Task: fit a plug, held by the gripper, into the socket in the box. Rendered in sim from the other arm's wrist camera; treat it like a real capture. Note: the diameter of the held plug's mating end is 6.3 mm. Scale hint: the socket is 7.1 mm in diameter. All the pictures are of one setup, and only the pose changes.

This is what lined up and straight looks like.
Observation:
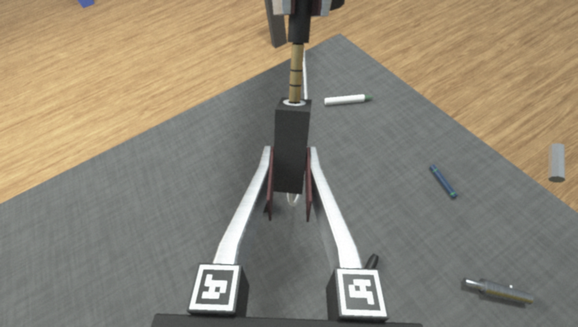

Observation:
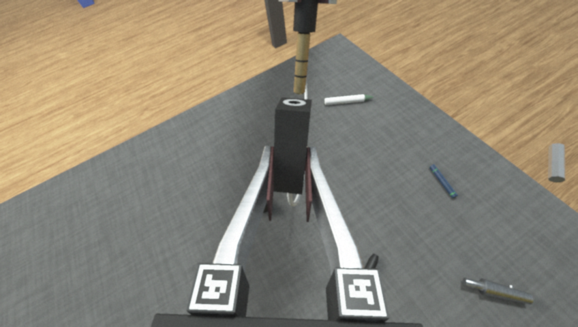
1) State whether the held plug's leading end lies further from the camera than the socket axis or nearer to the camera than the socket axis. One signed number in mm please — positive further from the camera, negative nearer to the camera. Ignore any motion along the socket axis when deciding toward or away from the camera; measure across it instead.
0
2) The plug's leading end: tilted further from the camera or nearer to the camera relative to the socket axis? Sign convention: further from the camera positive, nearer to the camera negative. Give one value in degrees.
4
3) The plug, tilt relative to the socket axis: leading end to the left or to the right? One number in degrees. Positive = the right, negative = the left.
0
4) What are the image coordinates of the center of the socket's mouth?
(294, 102)
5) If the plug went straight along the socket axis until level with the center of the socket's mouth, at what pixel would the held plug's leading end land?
(298, 102)

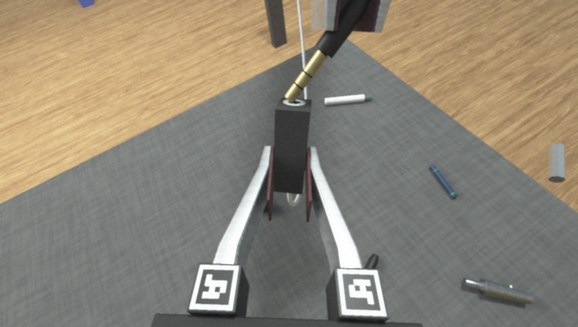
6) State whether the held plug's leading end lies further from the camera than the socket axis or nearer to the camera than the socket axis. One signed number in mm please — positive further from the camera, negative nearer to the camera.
-1
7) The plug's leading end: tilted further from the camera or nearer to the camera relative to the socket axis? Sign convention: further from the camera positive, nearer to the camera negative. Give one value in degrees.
-2
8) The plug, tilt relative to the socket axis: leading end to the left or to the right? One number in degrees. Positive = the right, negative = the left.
-33
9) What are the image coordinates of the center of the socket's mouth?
(294, 102)
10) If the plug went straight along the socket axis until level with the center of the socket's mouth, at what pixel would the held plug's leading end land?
(288, 102)

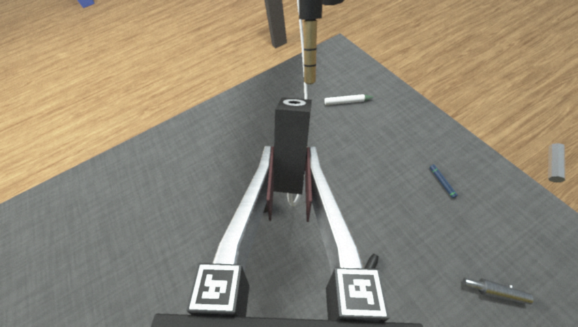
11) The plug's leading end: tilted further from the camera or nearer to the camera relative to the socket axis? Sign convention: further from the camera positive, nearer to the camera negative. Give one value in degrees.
5
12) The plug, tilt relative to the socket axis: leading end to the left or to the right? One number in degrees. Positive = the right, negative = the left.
5
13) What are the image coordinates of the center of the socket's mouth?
(294, 102)
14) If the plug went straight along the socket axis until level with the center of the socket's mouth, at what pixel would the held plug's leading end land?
(308, 103)

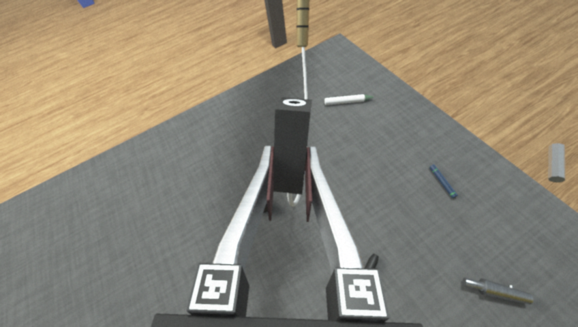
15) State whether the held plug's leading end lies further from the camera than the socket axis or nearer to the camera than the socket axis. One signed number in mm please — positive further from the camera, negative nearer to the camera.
7
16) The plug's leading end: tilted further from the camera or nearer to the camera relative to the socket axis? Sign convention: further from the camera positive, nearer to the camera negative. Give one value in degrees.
-1
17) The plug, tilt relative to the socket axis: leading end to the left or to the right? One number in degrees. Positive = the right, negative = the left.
3
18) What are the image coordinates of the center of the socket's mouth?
(294, 102)
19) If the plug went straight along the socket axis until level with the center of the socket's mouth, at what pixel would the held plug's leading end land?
(298, 99)
